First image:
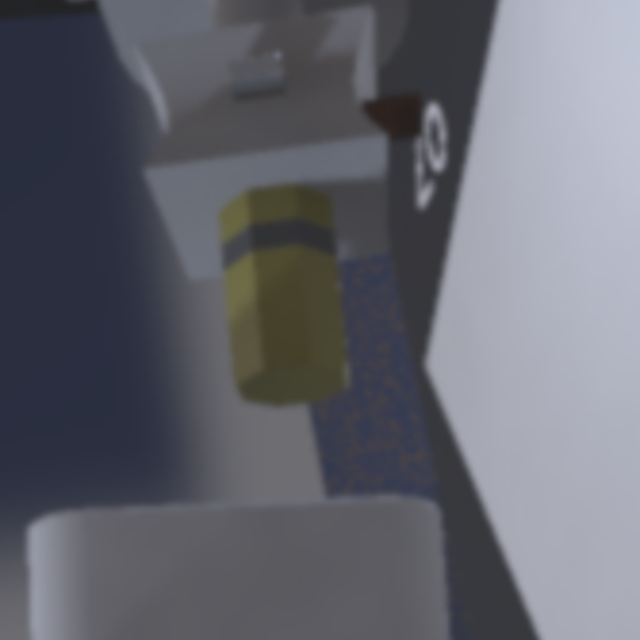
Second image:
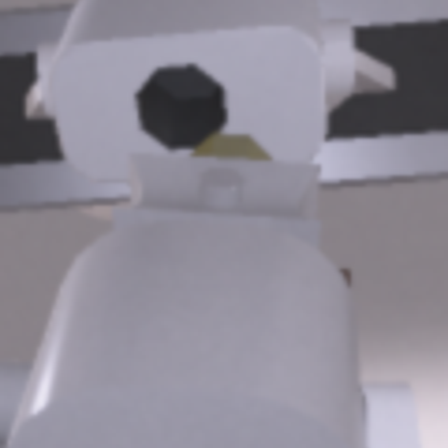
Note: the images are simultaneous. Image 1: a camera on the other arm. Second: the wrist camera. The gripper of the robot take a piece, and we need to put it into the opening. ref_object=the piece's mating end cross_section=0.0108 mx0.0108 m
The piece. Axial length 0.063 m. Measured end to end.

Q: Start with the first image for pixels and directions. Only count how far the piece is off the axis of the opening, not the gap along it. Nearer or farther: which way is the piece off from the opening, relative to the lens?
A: Nearer
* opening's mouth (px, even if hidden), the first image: (227, 531)
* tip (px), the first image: (293, 387)
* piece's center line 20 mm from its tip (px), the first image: (274, 190)
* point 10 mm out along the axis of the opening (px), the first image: (222, 431)
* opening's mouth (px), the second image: (181, 108)
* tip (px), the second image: (231, 170)
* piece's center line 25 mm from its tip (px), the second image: (216, 277)
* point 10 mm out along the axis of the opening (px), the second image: (176, 141)
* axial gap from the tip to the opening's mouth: 13.1 mm
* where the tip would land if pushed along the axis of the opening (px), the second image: (233, 125)
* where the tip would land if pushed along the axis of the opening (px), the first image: (300, 519)
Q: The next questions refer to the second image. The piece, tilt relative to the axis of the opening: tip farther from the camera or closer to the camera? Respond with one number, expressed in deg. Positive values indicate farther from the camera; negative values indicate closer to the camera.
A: -0.5
